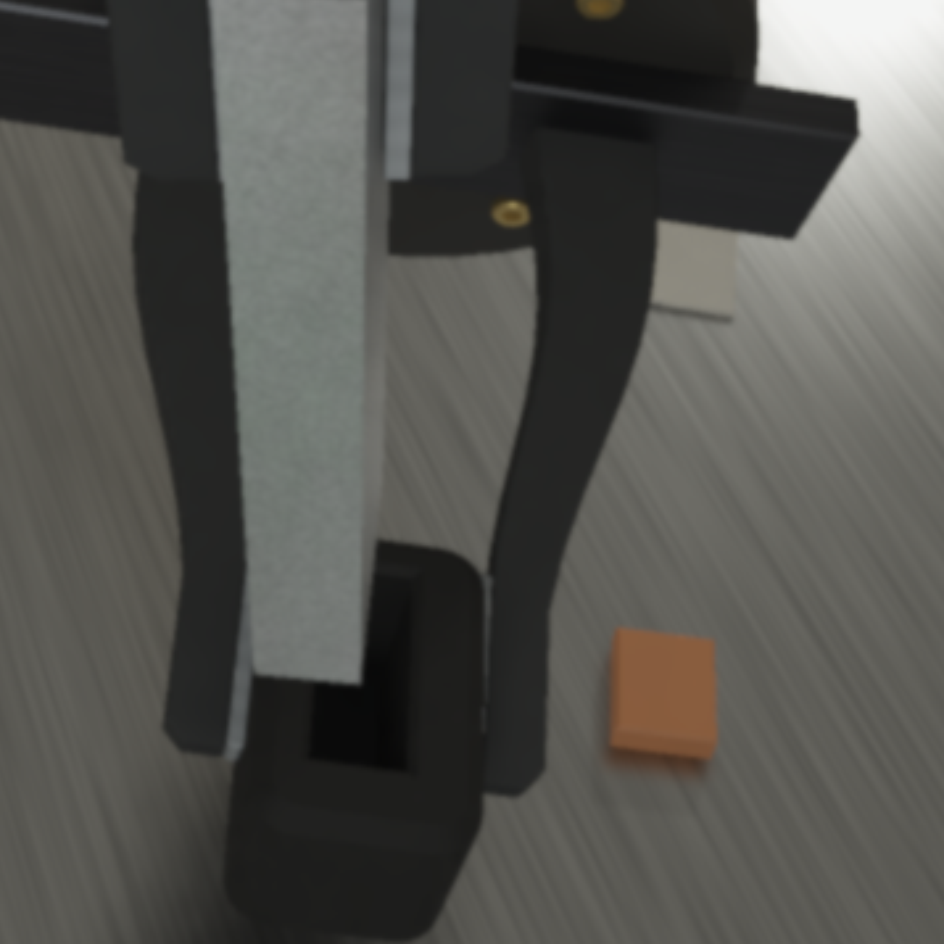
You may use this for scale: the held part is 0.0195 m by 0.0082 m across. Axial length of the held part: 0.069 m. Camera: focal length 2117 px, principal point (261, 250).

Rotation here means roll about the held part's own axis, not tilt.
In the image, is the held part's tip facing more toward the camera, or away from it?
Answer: away

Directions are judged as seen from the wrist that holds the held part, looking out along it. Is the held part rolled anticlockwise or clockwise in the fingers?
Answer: clockwise
